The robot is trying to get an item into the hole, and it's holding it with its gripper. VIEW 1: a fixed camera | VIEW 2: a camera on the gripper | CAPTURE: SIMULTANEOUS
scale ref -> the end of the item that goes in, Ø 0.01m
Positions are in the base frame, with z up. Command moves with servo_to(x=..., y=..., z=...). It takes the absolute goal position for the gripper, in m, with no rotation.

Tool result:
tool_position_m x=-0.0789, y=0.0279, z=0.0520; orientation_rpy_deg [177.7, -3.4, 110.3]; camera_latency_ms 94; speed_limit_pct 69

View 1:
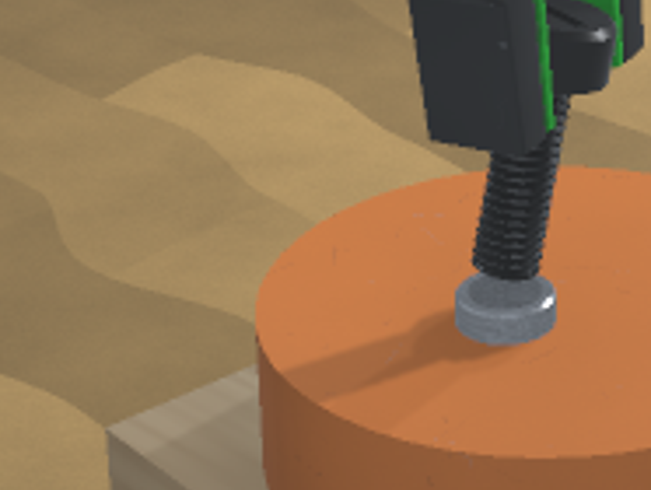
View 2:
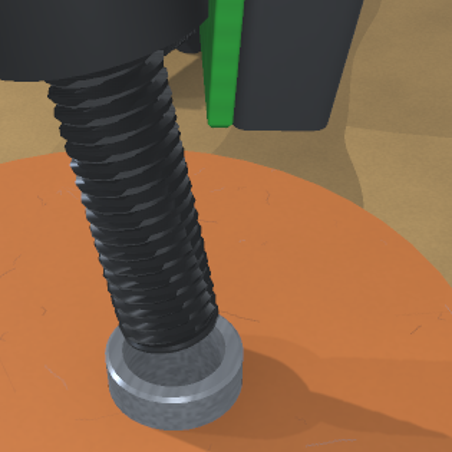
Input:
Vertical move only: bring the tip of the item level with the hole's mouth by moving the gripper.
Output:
servo_to(x=-0.0789, y=0.0279, z=0.0484)
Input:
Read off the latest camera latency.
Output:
94 ms
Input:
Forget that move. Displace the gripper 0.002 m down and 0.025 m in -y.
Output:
servo_to(x=-0.0789, y=0.0029, z=0.0500)
